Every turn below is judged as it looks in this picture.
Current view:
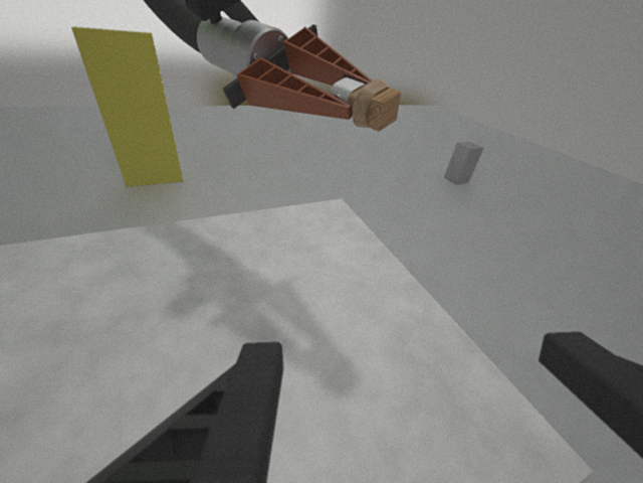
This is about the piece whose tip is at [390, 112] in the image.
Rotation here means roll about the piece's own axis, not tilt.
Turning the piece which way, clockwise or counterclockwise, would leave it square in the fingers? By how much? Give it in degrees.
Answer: counterclockwise, 11°
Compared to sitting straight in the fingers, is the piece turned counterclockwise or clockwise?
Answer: clockwise
